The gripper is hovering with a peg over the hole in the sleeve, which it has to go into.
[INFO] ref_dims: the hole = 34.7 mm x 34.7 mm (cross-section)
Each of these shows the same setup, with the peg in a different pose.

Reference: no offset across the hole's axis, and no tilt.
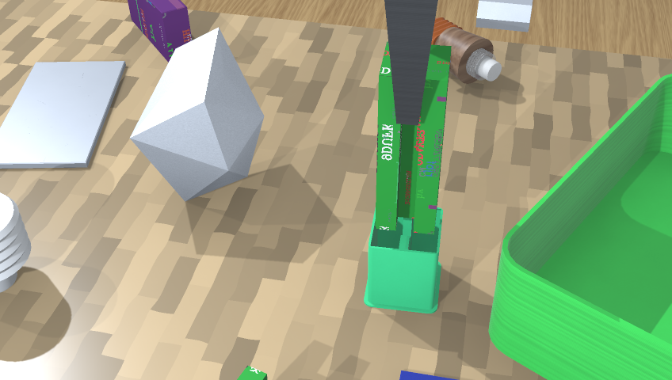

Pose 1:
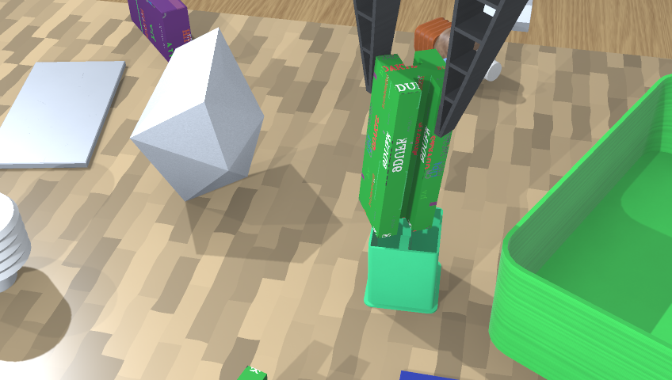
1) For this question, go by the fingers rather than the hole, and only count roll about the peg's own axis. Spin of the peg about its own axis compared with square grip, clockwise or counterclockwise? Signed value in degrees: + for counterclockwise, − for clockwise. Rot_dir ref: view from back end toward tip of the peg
-27

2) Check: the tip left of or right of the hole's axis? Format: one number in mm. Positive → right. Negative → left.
-6.8

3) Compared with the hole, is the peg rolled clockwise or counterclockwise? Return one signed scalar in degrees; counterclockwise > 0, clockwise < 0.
27

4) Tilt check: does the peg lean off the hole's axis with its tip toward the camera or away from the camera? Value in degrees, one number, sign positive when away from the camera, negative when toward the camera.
3

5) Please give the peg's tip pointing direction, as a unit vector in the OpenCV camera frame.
[-0.07, 0.73, 0.68]

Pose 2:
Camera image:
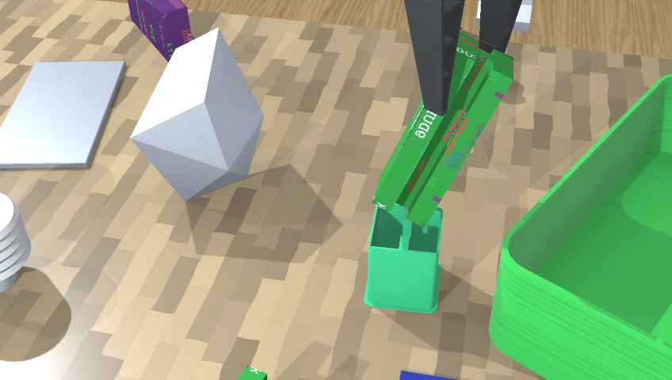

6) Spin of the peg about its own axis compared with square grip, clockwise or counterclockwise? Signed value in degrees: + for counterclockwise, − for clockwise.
25

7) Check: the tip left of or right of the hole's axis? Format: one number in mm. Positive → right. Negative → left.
-3.3

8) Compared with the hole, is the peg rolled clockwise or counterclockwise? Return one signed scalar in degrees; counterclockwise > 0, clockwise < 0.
-4

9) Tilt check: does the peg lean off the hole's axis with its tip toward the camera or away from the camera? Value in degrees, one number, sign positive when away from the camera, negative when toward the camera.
-9

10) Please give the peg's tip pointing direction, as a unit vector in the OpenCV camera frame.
[-0.39, 0.77, 0.51]

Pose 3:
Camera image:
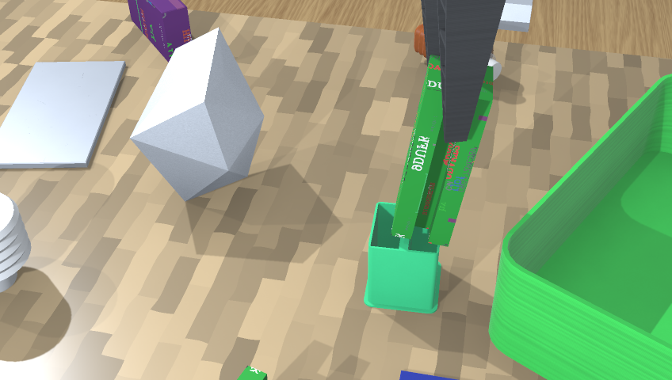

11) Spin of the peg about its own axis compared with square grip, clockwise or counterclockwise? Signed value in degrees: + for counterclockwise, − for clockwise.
-14

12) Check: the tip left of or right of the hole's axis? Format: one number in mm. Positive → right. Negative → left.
7.9

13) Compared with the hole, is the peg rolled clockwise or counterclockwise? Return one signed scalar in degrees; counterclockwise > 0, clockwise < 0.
0

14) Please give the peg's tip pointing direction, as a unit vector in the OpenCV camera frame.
[-0.12, 0.75, 0.65]

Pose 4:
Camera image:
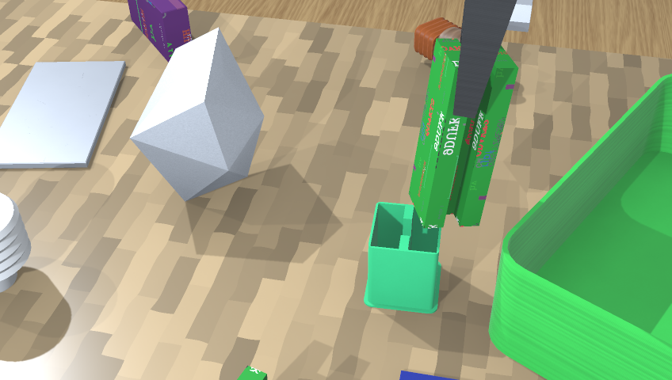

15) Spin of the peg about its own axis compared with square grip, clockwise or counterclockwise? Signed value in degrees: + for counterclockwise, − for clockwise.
20

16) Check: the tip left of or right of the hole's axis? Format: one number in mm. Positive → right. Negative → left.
18.7

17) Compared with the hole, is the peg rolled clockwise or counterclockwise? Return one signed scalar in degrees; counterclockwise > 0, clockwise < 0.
20

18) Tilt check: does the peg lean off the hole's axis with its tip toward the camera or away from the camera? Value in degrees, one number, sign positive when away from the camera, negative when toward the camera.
-5

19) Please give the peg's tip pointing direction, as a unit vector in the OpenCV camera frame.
[-0.09, 0.81, 0.59]

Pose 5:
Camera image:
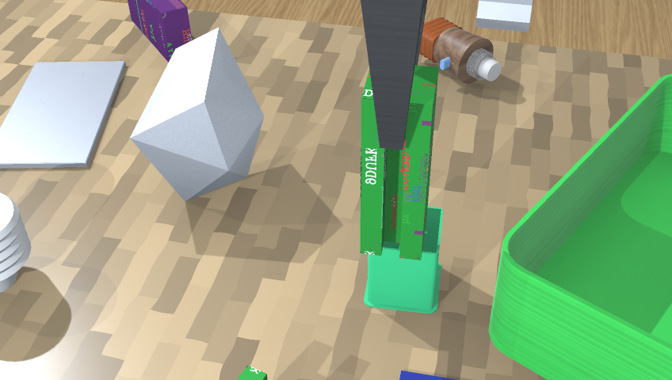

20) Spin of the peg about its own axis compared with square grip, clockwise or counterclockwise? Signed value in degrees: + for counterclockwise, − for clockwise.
0

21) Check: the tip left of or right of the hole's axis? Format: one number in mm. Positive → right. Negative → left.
-6.2

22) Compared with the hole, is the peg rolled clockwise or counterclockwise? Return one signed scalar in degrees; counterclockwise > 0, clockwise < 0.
-1

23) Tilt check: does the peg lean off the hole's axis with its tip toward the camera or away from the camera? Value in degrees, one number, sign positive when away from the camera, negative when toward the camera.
0

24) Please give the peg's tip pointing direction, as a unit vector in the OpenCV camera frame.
[0.01, 0.76, 0.64]
